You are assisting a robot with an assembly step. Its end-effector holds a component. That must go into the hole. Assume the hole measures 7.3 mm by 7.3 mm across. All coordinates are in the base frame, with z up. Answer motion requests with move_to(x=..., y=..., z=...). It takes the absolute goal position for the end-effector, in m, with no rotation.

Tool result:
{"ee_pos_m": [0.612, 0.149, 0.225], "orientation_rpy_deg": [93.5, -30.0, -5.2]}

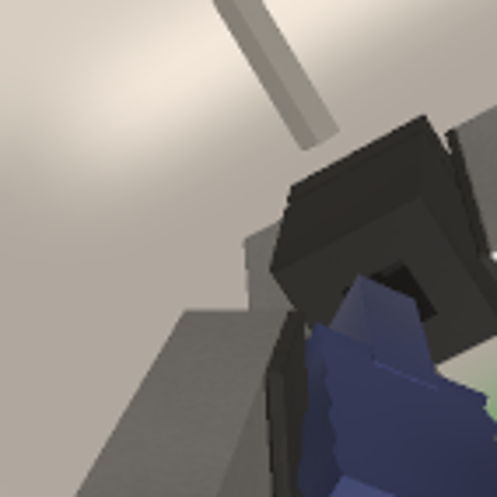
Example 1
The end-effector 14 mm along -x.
move_to(x=0.598, y=0.149, z=0.225)
